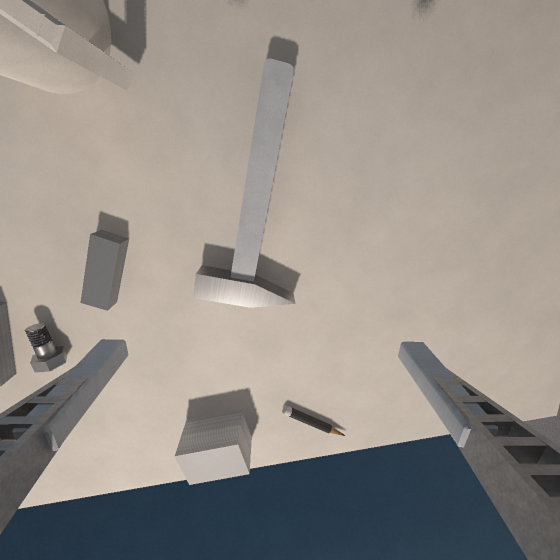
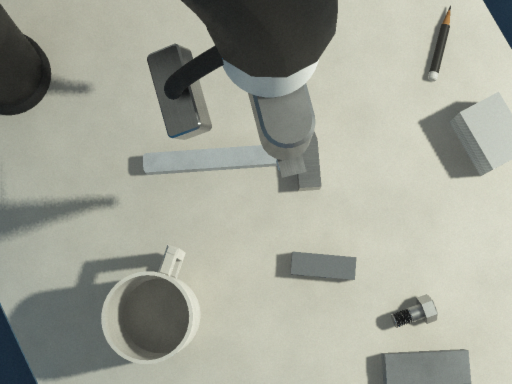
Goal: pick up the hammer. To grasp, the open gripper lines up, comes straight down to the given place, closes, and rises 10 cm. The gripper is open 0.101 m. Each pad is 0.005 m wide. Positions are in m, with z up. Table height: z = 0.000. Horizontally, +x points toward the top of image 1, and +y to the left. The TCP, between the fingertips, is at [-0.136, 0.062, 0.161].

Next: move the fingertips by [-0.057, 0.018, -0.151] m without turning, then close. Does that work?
No.

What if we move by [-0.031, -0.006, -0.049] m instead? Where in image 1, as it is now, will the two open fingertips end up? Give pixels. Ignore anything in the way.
[189, 340] and [363, 342]

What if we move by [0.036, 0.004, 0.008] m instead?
[73, 261] and [414, 268]

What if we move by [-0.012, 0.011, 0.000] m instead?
[104, 374] and [366, 375]

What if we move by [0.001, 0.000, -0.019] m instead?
[148, 319] and [380, 322]

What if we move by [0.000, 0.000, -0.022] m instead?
[151, 317] and [378, 320]

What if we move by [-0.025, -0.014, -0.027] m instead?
[192, 356] and [395, 357]

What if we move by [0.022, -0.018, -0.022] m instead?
[187, 269] and [425, 274]
